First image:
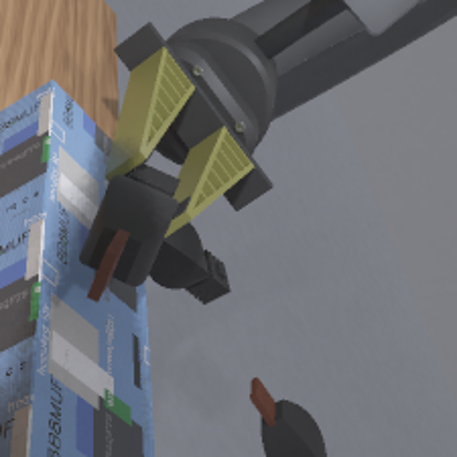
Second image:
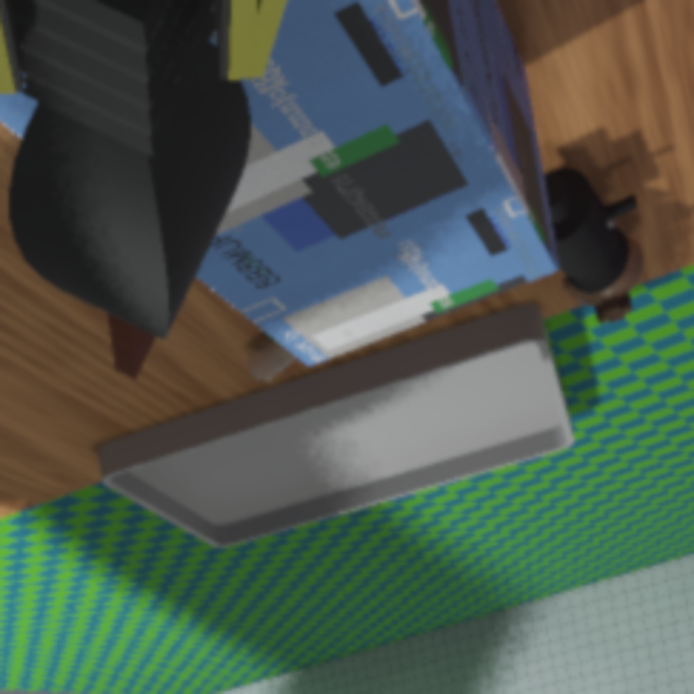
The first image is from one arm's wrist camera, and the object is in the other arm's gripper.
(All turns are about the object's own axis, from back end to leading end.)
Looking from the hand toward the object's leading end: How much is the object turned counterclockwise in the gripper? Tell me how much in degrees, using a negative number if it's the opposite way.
-30.1
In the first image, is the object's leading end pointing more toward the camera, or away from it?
Toward
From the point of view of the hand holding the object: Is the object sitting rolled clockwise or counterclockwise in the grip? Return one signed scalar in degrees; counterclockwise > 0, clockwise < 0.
-30.1
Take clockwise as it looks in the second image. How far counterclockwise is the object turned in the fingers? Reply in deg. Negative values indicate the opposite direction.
-30.1
